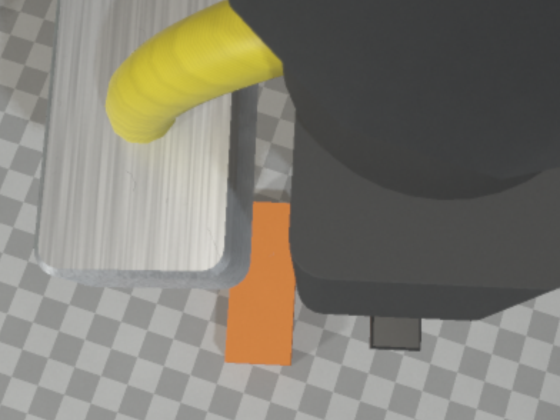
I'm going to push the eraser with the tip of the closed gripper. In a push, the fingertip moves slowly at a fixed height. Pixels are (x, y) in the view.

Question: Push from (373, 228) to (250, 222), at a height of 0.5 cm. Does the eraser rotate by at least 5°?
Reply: Yes.
